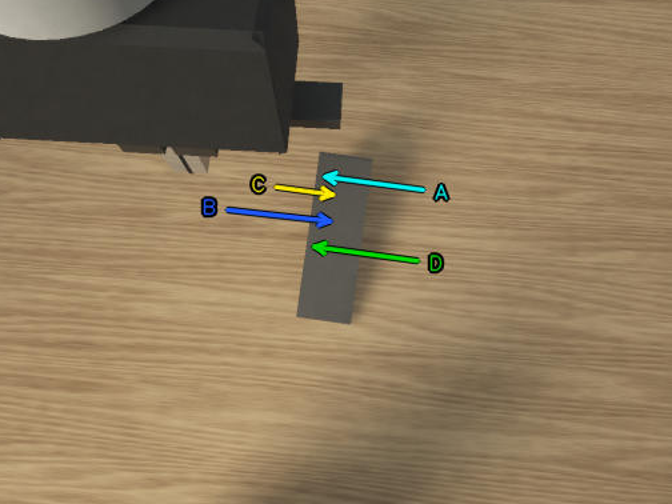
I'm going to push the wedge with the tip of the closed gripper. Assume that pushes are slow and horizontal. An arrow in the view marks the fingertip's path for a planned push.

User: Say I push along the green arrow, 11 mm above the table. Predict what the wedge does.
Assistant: It slides, and turns clockwise by about 45° (seen from above).
